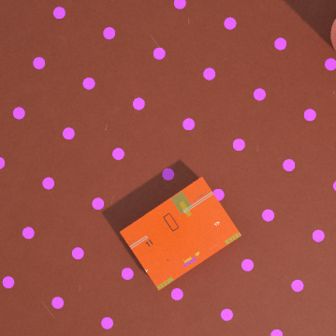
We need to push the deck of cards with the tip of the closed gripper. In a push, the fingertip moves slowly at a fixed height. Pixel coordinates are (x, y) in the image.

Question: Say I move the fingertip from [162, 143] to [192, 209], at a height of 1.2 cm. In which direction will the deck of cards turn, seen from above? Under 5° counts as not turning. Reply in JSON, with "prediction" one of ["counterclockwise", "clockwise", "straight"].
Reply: {"prediction": "clockwise"}

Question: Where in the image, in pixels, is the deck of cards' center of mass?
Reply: [179, 232]
